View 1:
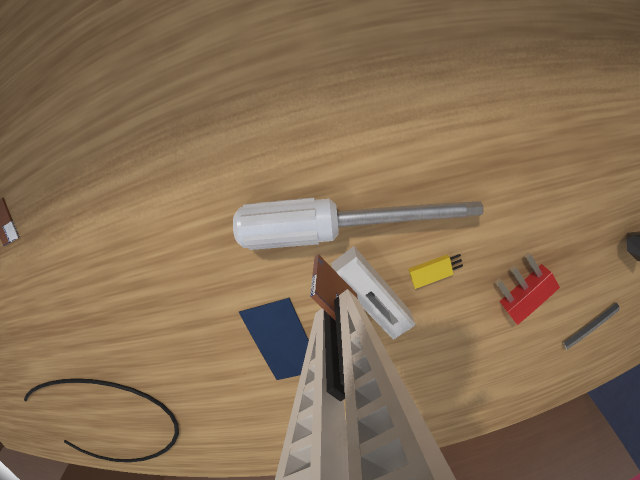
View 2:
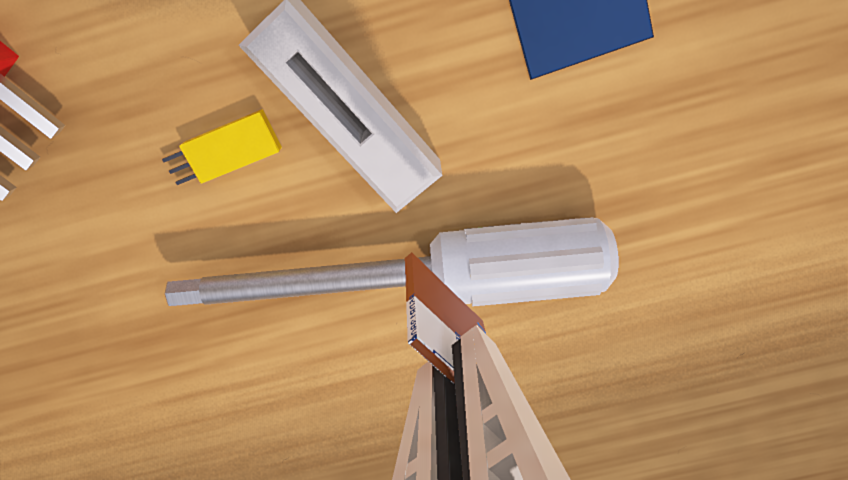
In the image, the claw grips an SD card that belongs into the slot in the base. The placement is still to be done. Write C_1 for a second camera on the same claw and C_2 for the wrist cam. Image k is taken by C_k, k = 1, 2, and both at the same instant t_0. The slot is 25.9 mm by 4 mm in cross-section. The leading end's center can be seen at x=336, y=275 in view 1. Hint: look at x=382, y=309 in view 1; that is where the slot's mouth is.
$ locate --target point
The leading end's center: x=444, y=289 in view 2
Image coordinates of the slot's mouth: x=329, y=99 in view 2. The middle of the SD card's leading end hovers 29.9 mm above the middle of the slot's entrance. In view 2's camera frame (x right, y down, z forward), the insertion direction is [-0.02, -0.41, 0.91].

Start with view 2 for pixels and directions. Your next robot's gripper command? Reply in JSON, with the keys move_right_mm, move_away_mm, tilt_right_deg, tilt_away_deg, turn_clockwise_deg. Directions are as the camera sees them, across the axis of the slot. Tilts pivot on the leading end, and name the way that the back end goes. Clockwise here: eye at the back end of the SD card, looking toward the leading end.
{"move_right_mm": -31.4, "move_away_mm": -32.3, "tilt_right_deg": -2, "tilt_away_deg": -1, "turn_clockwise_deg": 2}

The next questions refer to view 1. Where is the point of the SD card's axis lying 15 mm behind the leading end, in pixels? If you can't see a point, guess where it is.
x=336, y=293

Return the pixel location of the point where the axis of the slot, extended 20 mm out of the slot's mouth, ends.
x=388, y=331

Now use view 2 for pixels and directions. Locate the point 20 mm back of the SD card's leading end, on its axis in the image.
x=452, y=341

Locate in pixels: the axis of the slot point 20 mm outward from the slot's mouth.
x=318, y=118

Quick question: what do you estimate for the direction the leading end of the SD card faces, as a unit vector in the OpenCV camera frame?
[-0.05, -0.43, 0.90]

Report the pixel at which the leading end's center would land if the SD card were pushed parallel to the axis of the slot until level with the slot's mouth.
x=439, y=235

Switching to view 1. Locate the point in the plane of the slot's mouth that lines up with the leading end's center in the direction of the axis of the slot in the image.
x=333, y=246
